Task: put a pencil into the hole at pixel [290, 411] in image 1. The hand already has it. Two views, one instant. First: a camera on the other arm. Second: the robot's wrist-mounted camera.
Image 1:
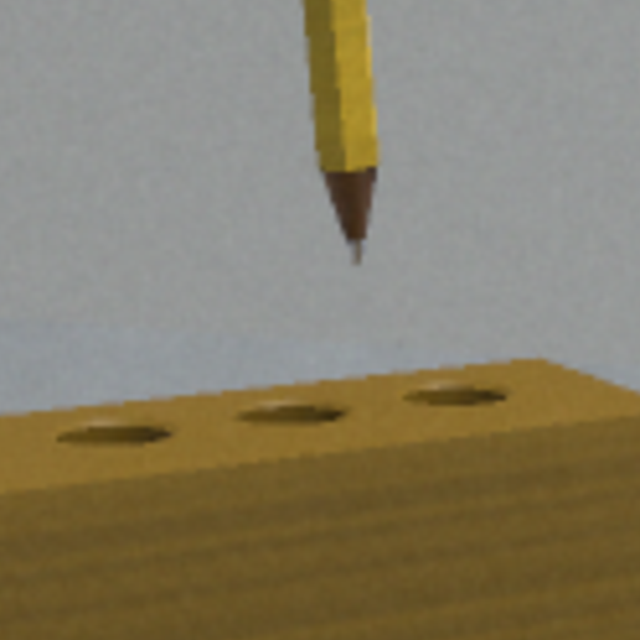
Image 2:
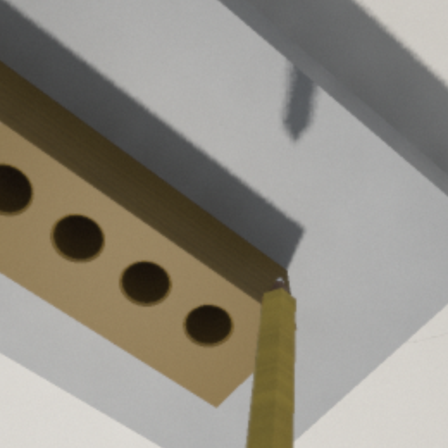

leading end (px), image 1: [357, 263]
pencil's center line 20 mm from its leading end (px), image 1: [343, 102]
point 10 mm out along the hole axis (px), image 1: [290, 323]
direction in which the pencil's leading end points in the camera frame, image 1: [0.05, 0.97, 0.22]
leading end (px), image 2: [279, 279]
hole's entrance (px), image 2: [145, 283]
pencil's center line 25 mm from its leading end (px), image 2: [276, 333]
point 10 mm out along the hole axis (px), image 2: [141, 304]
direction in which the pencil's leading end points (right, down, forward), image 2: [0.09, -0.45, 0.89]
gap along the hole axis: 11.2 mm
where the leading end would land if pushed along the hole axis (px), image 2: [276, 257]
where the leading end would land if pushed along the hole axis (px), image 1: [357, 353]

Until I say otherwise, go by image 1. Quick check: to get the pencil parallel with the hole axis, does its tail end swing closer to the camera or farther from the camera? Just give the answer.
farther

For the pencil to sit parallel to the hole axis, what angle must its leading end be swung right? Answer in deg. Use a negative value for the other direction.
-5

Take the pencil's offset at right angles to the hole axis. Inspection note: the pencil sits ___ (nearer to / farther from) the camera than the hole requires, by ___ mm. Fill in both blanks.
Farther from, 33.3 mm

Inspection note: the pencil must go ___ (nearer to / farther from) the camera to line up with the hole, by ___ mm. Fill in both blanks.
Nearer to, 33.3 mm

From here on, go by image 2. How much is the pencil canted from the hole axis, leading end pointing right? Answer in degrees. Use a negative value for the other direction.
6

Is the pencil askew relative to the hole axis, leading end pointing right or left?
right
